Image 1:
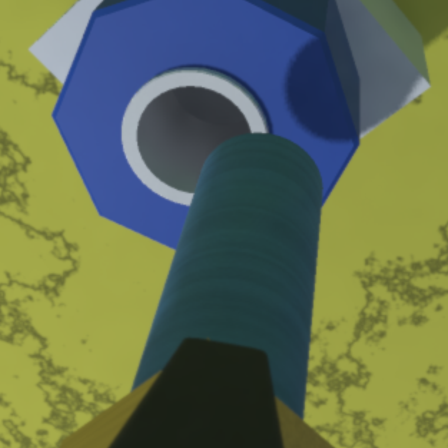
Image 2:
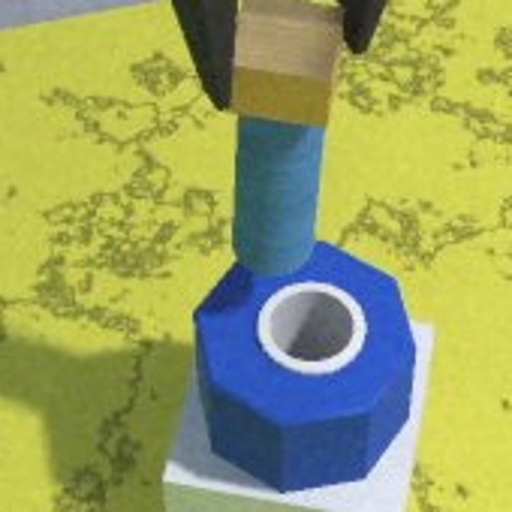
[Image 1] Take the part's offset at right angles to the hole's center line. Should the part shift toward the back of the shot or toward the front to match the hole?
Toward the back
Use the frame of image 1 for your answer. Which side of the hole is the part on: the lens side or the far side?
the lens side
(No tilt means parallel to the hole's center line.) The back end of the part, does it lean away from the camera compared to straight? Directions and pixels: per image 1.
Yes
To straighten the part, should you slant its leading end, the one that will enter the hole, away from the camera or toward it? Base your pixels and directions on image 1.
away
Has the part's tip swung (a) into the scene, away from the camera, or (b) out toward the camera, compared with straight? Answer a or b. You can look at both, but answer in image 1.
b
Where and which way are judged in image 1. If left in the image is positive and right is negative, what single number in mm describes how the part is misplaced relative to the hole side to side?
-17.9 mm
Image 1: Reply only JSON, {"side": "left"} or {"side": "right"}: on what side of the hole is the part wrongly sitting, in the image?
{"side": "right"}
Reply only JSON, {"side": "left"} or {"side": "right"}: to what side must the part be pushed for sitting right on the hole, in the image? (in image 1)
{"side": "left"}
